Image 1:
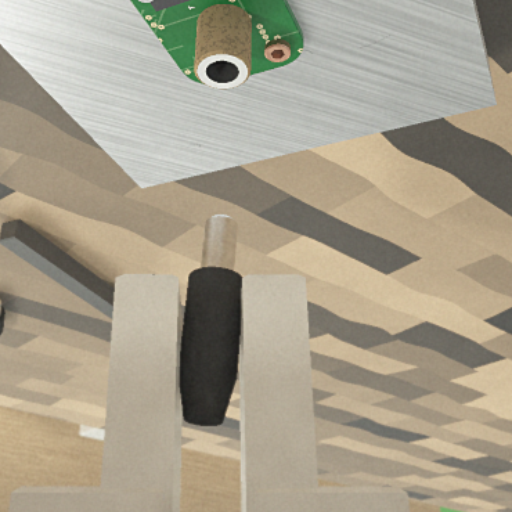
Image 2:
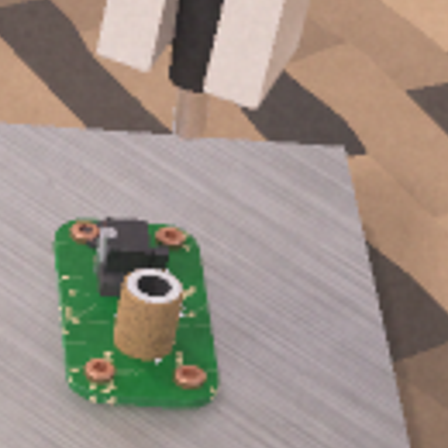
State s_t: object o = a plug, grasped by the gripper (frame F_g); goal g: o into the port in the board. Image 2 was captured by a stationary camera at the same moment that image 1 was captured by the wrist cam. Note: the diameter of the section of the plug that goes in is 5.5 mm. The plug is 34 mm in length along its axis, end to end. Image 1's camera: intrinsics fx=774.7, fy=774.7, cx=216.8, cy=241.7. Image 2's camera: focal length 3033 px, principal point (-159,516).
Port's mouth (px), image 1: (222,71)
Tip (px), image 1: (221,220)
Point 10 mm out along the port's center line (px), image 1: (220,114)
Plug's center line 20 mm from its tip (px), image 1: (211,331)
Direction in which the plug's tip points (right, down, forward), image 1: [0.08, -0.87, 0.49]
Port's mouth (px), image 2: (153,286)
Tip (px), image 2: (188,134)
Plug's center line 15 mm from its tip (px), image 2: (198,56)
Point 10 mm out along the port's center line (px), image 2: (162,239)
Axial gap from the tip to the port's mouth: 32.0 mm
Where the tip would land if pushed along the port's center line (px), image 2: (157,288)
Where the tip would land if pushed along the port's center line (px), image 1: (227,73)

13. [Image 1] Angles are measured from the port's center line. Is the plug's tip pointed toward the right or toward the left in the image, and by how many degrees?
Toward the right, 2.8°

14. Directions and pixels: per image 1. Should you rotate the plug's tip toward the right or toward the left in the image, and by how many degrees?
Toward the left, 2.8°

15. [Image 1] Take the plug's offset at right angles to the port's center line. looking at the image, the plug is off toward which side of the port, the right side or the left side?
the right side

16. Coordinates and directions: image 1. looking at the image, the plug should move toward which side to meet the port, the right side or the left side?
the left side

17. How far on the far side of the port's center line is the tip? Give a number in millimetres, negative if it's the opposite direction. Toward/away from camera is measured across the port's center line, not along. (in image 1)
0.3
